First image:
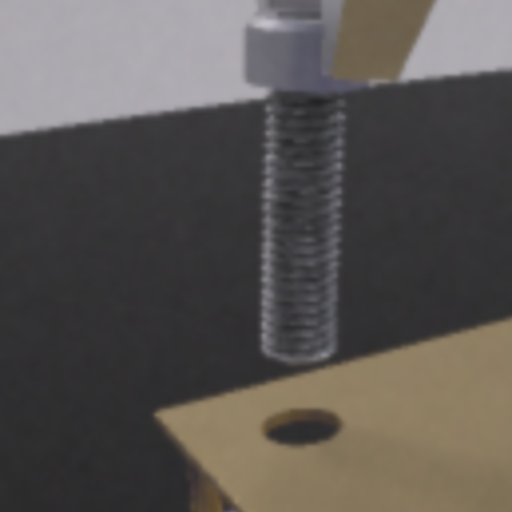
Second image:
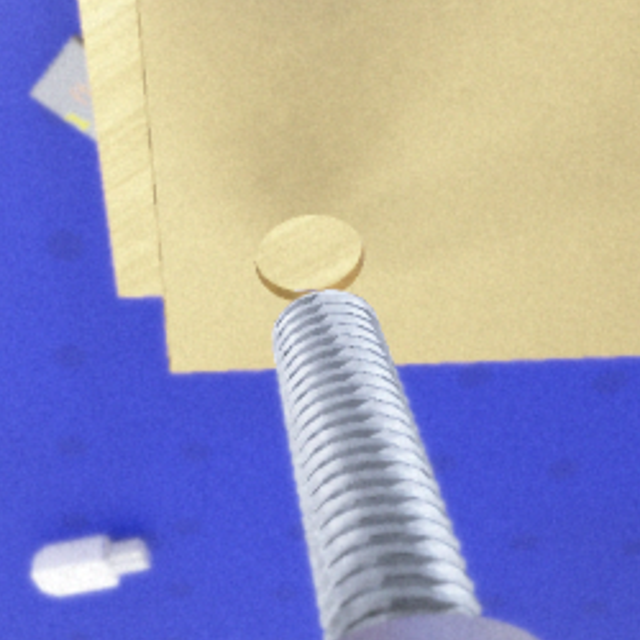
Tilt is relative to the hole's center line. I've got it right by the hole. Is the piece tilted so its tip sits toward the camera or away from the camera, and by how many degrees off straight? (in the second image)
Tip away from the camera, 5°
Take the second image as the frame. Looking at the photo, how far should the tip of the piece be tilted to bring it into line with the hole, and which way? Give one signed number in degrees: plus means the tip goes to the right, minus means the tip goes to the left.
3°
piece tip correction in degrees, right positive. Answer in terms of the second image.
3
